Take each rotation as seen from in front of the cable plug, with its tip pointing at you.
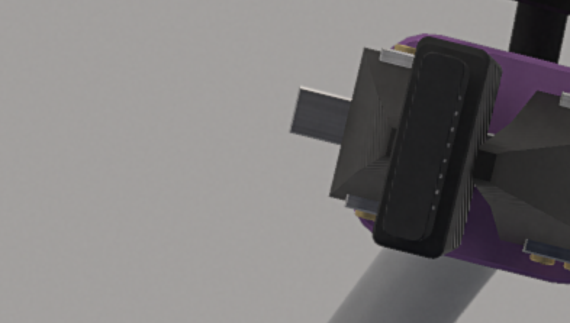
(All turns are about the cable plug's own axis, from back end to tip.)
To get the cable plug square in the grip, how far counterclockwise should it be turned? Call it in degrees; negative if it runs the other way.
0
